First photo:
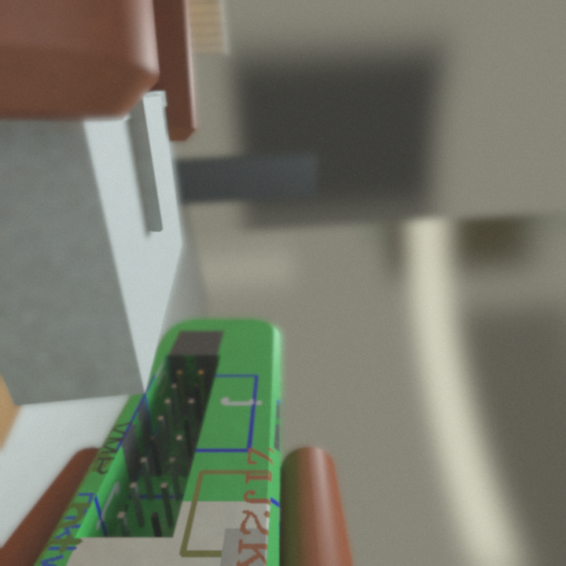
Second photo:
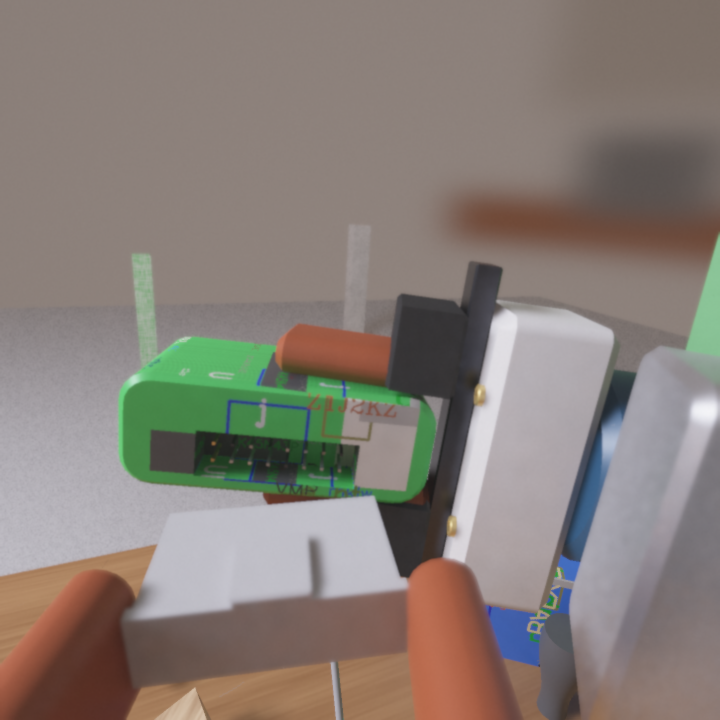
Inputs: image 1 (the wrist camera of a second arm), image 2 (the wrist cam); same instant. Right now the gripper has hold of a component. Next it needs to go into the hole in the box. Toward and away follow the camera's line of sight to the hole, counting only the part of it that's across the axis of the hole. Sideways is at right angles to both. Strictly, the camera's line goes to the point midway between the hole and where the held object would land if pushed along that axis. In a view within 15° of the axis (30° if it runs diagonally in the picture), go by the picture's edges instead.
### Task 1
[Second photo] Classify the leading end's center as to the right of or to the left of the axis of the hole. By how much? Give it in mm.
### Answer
right, 2 mm
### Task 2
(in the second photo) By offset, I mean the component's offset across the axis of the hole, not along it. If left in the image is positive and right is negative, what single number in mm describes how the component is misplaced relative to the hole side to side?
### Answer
-2 mm
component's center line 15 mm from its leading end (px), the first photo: [102, 185]
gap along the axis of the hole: 23 mm
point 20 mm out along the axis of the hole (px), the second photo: [267, 510]
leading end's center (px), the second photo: [276, 529]
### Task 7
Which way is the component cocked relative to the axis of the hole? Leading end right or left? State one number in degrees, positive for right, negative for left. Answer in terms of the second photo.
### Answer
-4
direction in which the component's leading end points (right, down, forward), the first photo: [0.00, 0.89, 0.46]
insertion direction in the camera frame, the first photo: [0.00, 0.92, 0.40]
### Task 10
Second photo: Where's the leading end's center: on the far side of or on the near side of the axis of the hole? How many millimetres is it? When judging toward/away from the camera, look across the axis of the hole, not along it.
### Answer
far side, 2 mm
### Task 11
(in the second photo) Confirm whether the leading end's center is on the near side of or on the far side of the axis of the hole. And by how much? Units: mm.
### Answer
far side, 2 mm
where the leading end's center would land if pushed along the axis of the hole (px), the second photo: [285, 469]
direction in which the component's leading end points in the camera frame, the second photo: [-0.15, -0.28, 0.95]
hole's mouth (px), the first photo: [168, 420]
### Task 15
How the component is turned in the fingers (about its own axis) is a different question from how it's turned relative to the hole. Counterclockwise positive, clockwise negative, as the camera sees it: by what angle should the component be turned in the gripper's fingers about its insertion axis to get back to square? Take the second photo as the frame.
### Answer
2°
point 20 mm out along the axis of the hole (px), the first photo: [151, 309]
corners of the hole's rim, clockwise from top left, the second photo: [195, 430], [360, 445], [353, 488], [193, 475]
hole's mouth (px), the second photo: [277, 460]
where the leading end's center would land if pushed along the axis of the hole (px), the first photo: [151, 430]
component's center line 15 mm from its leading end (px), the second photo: [274, 588]
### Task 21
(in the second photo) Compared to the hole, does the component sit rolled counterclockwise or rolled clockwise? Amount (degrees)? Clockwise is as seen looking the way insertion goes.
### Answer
counterclockwise, 8°
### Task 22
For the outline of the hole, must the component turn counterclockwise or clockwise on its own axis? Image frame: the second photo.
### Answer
clockwise
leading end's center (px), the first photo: [127, 299]
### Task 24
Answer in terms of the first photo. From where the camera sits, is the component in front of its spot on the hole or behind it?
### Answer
in front
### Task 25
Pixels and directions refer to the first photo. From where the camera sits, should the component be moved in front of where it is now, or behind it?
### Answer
behind
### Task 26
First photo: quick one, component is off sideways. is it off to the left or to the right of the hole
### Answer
to the left
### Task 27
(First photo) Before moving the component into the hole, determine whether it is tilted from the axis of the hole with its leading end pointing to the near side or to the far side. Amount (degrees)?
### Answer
far side, 4°
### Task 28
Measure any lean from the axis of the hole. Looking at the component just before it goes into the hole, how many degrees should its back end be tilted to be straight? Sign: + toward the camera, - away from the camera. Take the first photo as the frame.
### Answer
-4°
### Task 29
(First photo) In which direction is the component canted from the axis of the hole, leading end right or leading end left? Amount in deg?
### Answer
right, 2°
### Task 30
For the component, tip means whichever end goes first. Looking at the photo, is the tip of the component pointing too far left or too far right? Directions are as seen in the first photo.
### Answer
It's pointing too far right.
